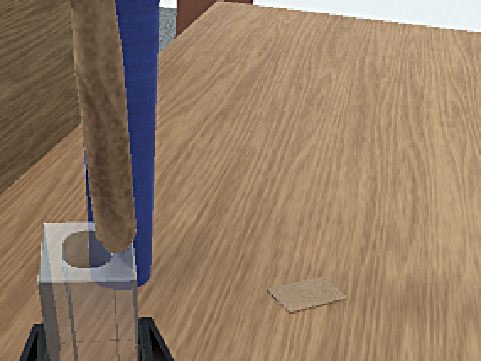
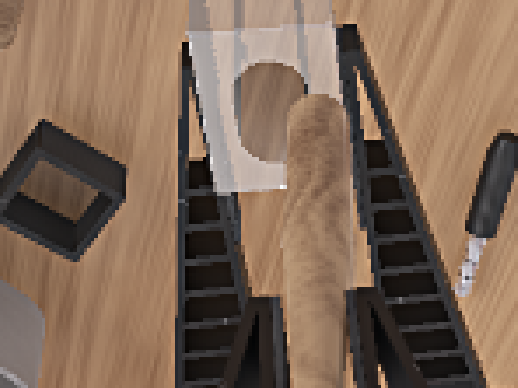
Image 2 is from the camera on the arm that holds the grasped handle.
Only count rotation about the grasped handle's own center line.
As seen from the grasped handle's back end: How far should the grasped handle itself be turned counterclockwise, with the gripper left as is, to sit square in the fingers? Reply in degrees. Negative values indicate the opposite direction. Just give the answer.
0
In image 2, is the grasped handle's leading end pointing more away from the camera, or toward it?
away
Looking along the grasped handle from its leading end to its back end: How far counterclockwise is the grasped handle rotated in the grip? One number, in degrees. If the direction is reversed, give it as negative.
0
